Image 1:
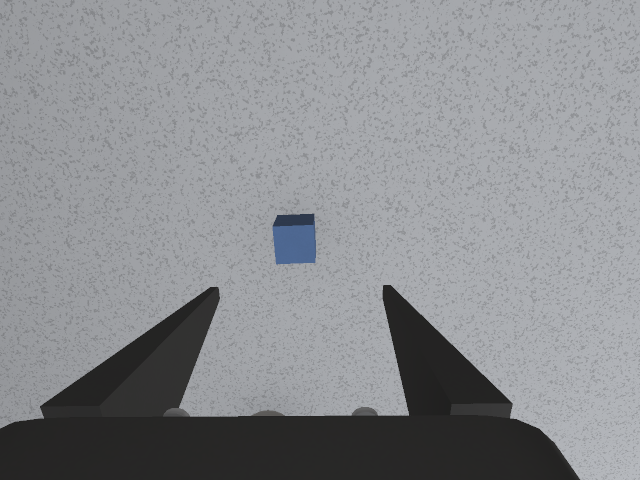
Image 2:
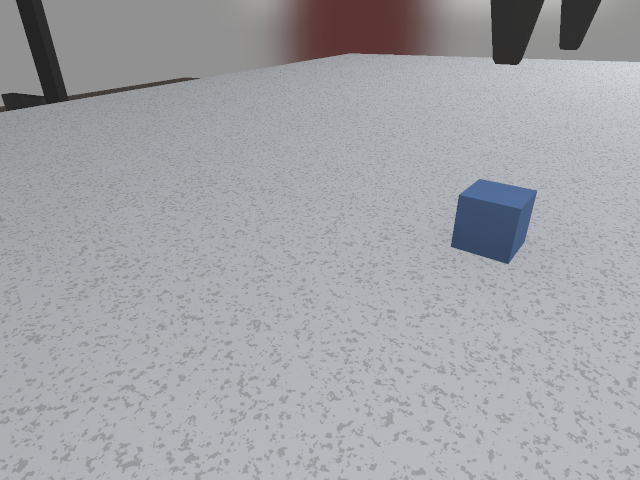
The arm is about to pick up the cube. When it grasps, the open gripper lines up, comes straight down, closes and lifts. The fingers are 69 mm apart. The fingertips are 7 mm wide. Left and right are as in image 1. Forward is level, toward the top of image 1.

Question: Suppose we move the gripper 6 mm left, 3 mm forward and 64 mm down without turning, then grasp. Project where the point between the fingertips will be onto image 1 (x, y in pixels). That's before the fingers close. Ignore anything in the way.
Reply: (296, 235)

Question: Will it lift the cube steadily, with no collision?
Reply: Yes
